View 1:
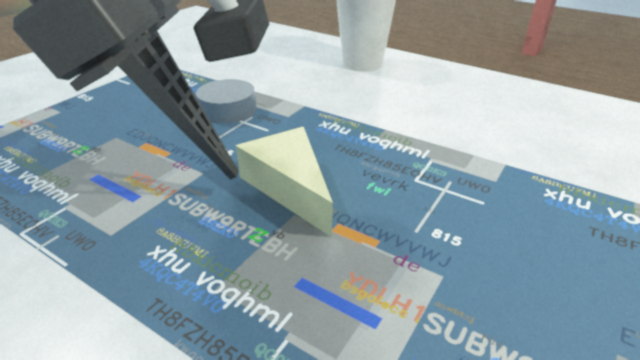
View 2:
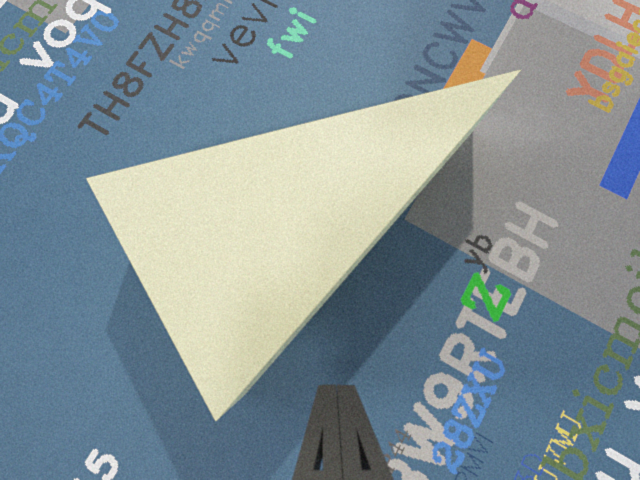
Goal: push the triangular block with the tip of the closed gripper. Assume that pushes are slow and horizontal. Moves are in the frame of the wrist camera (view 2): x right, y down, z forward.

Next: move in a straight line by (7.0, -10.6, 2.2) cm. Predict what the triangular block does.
It slides along with almost no turn.

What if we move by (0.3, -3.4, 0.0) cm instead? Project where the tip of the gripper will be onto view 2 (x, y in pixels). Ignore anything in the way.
(348, 253)

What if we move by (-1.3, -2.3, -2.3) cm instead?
(267, 318)
